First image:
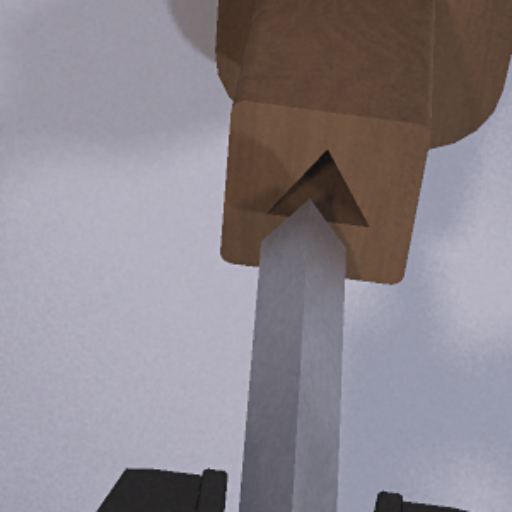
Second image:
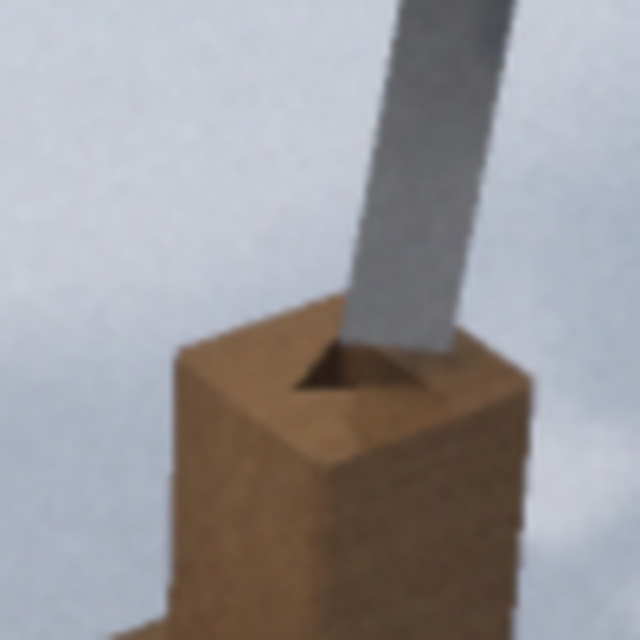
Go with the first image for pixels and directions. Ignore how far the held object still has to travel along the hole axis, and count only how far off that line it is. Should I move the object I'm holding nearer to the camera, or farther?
I should move it nearer.

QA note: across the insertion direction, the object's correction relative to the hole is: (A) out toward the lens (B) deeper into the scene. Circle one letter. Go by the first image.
A

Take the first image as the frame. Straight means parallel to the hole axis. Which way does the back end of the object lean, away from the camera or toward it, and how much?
Away from the camera, 12 degrees.

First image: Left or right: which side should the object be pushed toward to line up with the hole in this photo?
right

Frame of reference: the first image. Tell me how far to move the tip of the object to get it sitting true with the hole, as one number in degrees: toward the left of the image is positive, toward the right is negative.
-4°
